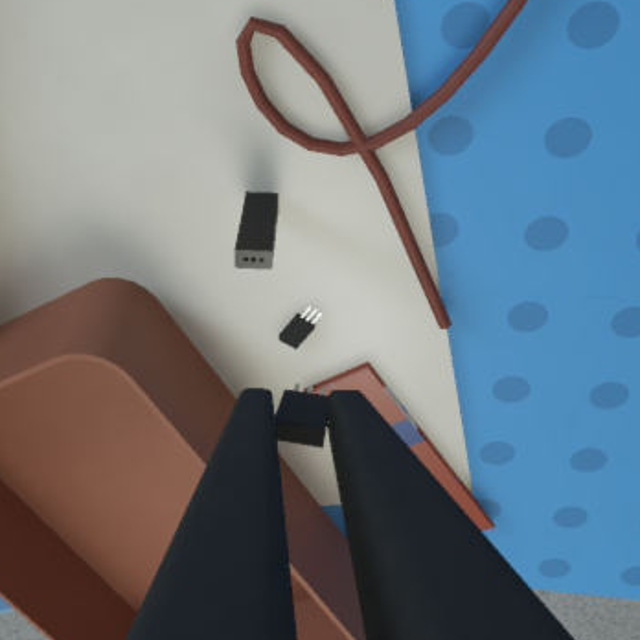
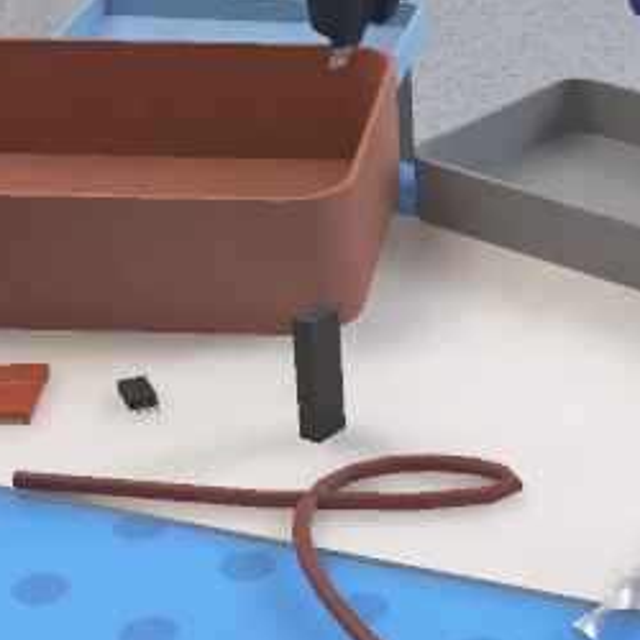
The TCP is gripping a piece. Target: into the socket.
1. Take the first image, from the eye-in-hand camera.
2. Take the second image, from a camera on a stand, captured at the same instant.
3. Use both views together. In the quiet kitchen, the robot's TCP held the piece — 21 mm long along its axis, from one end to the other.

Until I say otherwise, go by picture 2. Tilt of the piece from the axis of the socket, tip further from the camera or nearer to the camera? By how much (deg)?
10° further

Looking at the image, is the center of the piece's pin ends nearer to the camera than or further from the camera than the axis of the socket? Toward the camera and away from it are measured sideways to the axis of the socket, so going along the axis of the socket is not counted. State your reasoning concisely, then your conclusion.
Picture 2: tip at (336, 66), socket at (315, 312)
Picture 1: tip at (310, 387), socket at (253, 259)
Let g be the gap along the axis, d the offset away from picture 2's camera, and s the offset to the right in picture 2
s ≈ 9.6 mm
In picture 2 it looks 62.2 mm out along the axis: 0.9 g + 0.44 d = 62.2
In picture 1 it looks 14.8 mm across the axis (right is positive): -0.67 d - 0.74 s = 14.8
Solving: g = 85.1 mm, d = -32.7 mm
Answer: Nearer

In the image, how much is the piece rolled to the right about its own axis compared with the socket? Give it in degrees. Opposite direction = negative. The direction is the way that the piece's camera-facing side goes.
-1

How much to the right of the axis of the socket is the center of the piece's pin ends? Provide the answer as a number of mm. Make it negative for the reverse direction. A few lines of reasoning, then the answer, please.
Tip at (336, 66), socket at (315, 312)
Gap along the axis ≈ 85.4 mm
Pushed straight in, it lands at (353, 363)
Its miss has a component of 35.0 px to the right
Scale that way ≈ 3.63 px/mm
Offset = 35.0 / 3.63 = 9.6 mm
Answer: 9.6
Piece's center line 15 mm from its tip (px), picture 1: (302, 419)
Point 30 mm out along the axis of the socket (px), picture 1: (244, 318)
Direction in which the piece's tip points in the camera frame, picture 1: [0.23, -0.13, 0.96]
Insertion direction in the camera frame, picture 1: [0.13, -0.49, 0.86]
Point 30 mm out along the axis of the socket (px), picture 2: (308, 215)
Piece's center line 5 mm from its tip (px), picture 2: (342, 49)
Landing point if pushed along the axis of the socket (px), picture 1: (315, 183)
